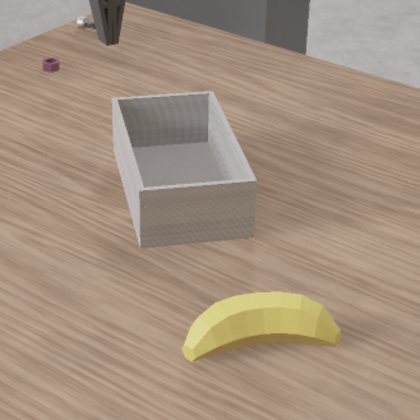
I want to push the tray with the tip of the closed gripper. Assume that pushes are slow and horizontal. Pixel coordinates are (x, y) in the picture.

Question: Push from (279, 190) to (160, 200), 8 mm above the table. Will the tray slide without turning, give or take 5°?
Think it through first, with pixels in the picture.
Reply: In the picture, it goes mostly left.
The center of mass is at (179, 171). Projected to the push's height, it's at (179, 182).
The push's line passes below the center of mass.
Pushing left, below the center of mass, turns it clockwise.
Answer: No
